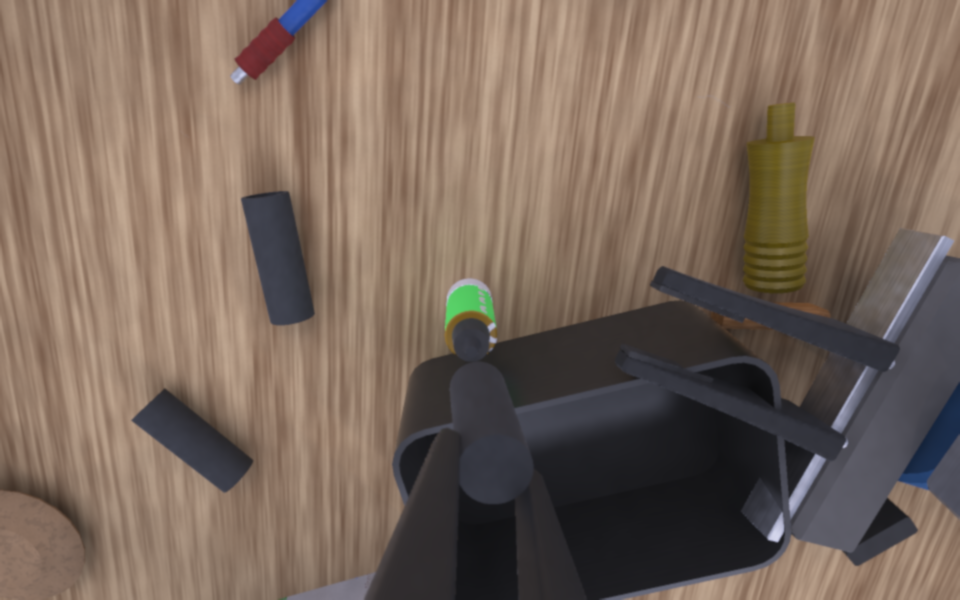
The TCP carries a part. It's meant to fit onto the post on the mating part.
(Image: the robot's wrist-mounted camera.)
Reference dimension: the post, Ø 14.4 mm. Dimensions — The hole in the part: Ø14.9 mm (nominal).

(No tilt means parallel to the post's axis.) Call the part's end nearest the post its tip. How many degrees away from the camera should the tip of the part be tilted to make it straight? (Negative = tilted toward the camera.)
-5°

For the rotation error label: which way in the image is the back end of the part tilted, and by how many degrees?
Right, 3°

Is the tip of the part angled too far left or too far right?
Too far left

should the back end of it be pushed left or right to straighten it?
left

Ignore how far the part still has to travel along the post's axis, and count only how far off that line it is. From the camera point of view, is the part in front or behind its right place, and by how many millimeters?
Behind, 7.9 mm

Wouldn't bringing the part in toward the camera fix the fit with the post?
Yes

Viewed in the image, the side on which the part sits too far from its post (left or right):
Right

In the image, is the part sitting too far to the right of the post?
Yes
